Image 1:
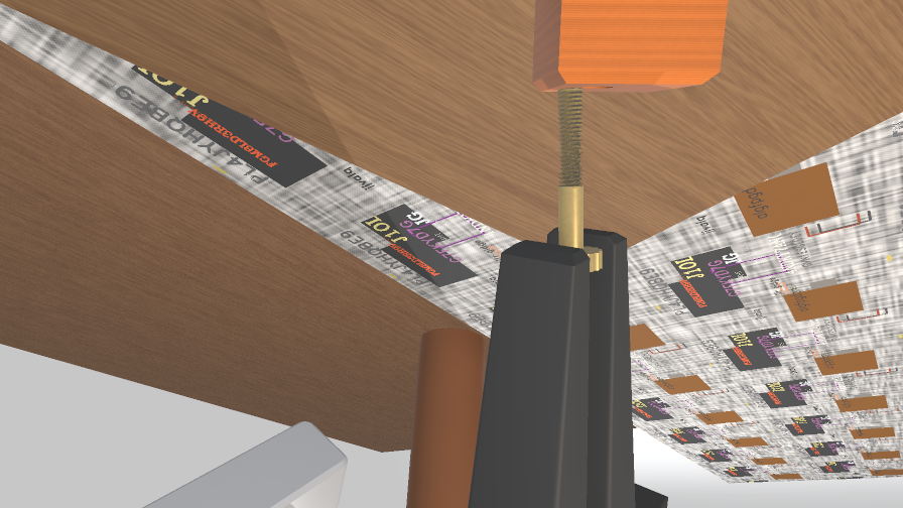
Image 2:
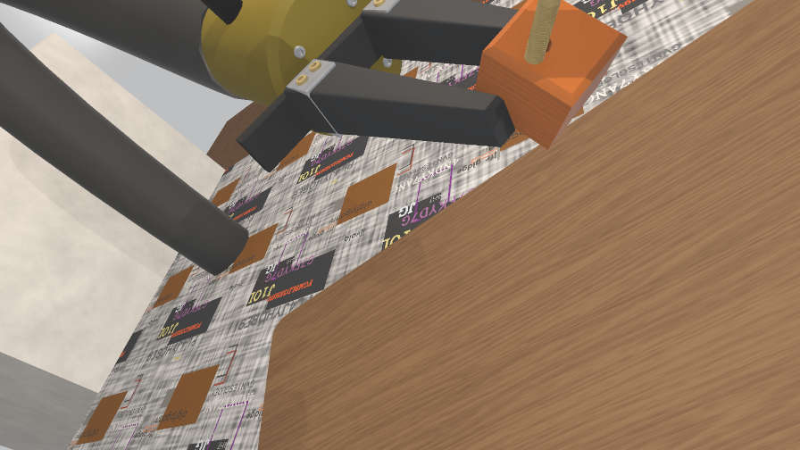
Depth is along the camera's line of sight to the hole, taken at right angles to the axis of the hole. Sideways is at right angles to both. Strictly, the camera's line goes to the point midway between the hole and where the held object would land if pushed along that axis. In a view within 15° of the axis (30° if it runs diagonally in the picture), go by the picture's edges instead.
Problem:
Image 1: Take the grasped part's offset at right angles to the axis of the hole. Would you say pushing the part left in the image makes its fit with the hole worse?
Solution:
Yes
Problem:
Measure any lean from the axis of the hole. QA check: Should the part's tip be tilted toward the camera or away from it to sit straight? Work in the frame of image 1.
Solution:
The tip should be tilted 3.4° toward the camera.
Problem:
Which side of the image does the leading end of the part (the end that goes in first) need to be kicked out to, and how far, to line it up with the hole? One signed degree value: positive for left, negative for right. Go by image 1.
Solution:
-3.6°
